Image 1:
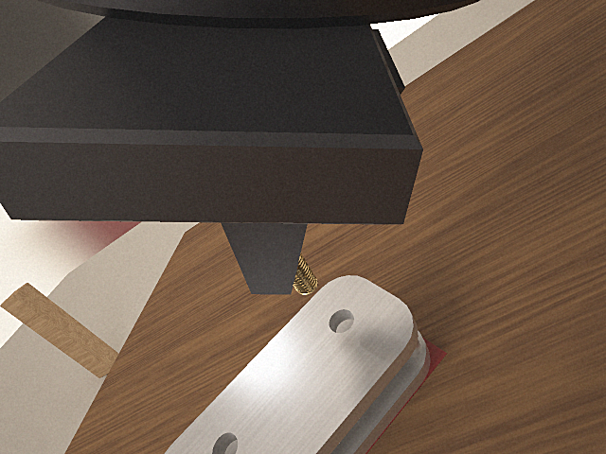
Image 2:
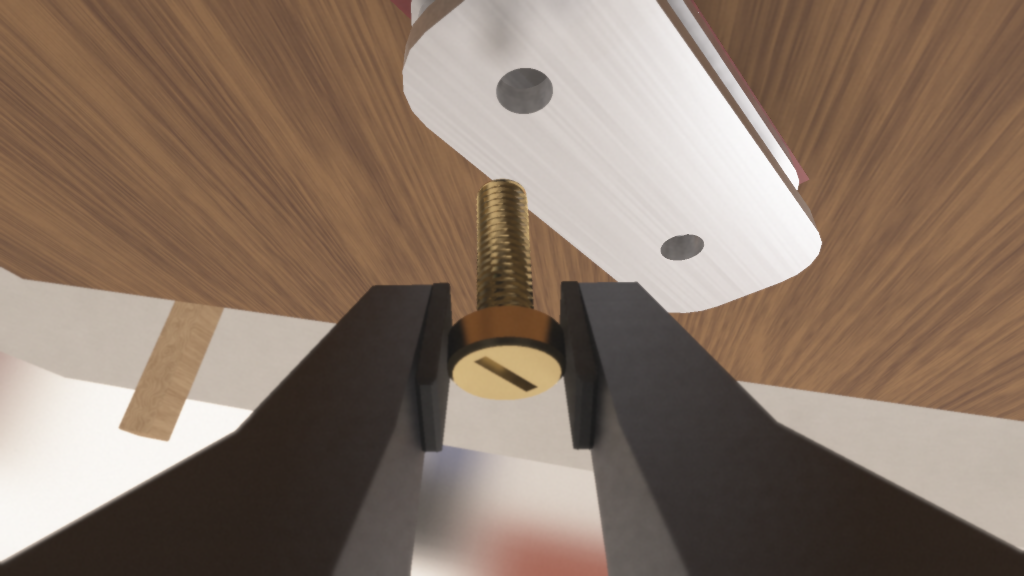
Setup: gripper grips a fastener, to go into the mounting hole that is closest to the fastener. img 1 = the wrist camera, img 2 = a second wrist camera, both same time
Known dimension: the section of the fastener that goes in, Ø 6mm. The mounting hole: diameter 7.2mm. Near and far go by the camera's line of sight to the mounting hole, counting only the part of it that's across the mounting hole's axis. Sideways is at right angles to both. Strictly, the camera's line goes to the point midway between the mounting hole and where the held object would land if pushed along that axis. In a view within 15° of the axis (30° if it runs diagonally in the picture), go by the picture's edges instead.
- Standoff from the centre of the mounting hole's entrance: 14.3 mm
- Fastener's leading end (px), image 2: (502, 195)
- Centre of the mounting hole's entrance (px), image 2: (524, 91)
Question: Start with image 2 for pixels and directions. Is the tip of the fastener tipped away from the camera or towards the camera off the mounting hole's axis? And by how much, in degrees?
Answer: Away, 3°
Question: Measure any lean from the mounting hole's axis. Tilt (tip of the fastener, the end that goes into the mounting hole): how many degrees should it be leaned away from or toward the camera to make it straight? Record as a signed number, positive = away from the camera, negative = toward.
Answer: -3°
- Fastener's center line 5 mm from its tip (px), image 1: (299, 274)
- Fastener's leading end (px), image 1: (307, 285)
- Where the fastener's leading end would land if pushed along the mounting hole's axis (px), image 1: (328, 315)
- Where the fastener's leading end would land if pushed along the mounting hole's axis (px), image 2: (501, 113)
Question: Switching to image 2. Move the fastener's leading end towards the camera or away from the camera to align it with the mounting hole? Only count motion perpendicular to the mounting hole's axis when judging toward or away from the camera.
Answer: Towards
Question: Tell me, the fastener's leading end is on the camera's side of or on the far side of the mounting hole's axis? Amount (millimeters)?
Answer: Far side, 3.4 mm
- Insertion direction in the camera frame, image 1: [0.41, 0.65, 0.63]
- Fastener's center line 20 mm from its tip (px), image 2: (506, 340)
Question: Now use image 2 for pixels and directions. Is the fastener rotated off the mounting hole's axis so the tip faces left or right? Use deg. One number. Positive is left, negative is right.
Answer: 1
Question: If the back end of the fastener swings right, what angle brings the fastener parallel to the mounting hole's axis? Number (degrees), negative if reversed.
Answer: -1
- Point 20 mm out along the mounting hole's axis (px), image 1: (310, 277)
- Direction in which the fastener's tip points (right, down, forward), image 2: [-0.03, -0.79, 0.62]
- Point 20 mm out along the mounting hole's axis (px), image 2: (529, 213)
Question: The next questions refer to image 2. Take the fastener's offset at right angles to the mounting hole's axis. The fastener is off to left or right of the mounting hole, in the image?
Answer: Left
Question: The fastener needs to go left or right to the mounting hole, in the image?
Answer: Right
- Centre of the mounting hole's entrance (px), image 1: (341, 321)
